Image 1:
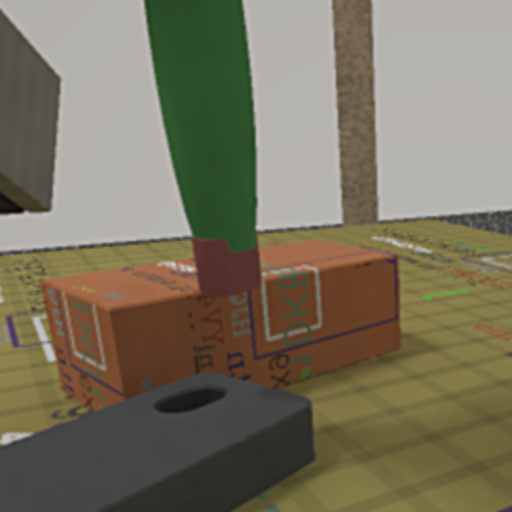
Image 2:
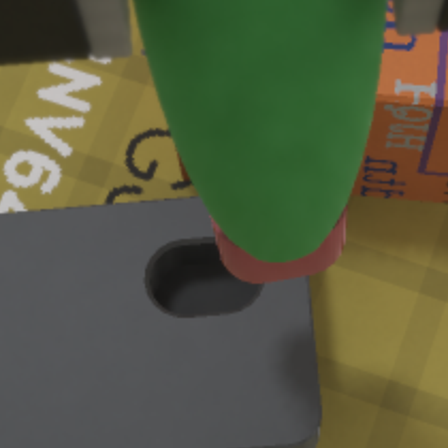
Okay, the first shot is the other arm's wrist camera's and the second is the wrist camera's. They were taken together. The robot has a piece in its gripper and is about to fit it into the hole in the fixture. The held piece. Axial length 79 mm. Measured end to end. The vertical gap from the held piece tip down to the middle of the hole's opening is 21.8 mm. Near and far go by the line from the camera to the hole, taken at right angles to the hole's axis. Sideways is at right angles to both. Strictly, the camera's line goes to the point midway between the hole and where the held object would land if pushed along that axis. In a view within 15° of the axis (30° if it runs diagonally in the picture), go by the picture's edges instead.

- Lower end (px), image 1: (231, 288)
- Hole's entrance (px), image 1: (191, 398)
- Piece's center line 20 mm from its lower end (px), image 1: (218, 188)
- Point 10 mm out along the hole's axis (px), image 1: (185, 352)
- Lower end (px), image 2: (281, 242)
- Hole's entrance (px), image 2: (204, 276)
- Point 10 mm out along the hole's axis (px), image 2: (199, 249)
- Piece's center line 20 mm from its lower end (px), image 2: (275, 166)
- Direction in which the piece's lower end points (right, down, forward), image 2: [0.04, 0.25, 0.97]
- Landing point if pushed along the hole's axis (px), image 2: (282, 302)
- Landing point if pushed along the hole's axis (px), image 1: (242, 387)
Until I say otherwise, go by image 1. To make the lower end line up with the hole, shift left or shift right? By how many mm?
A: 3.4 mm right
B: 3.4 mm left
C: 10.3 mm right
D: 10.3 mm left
D
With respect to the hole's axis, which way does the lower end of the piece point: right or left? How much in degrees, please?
1° right
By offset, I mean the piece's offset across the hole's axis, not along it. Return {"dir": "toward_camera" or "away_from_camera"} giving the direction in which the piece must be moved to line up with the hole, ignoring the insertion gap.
{"dir": "toward_camera"}
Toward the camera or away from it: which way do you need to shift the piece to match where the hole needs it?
Toward
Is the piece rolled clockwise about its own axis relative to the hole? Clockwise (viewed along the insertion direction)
No
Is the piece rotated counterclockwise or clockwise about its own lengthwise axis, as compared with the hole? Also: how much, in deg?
5° counterclockwise
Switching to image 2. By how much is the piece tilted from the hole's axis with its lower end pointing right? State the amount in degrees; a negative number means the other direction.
+1
